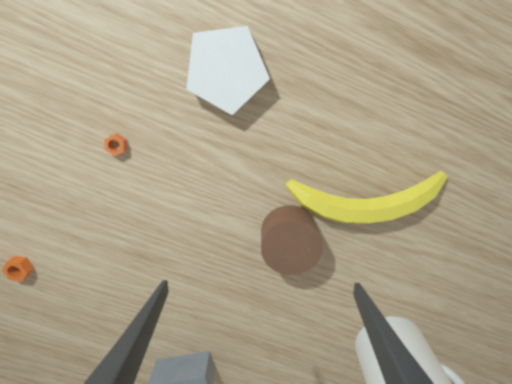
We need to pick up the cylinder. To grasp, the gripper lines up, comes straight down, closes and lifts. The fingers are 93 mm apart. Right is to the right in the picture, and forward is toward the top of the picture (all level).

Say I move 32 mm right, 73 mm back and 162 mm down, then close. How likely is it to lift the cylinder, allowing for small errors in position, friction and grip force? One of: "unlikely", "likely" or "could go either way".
could go either way
